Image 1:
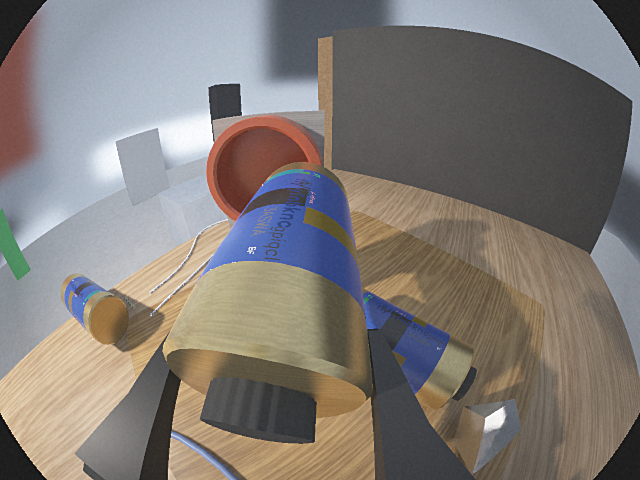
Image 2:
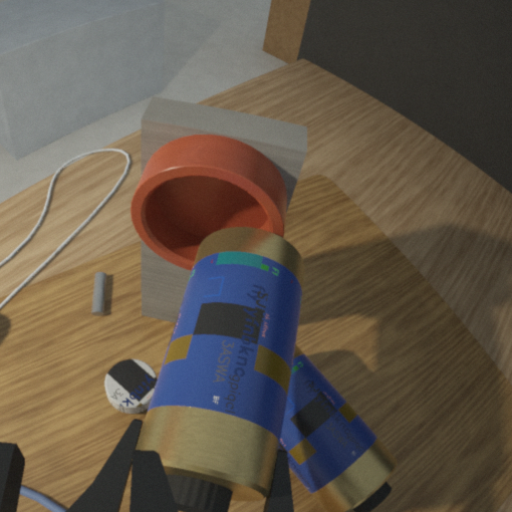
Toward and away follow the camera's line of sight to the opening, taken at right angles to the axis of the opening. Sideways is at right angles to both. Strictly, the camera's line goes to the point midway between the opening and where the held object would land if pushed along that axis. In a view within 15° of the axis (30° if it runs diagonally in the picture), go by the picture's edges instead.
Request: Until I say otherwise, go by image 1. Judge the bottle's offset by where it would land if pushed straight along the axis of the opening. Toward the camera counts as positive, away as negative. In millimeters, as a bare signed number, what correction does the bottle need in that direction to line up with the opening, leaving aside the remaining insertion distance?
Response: 6
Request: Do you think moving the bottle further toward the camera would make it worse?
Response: No
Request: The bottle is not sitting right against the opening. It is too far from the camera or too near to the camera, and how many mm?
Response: Too far from the camera, by 6 mm.
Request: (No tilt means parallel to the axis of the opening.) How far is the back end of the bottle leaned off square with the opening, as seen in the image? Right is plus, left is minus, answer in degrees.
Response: -2°
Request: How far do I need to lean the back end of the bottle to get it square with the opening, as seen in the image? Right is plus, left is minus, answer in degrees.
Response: 2°
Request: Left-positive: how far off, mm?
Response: -35 mm
